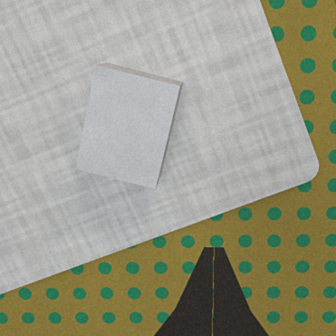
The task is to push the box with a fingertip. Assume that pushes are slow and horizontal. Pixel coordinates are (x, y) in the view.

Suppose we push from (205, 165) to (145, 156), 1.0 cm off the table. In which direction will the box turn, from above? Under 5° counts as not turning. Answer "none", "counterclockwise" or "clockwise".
clockwise
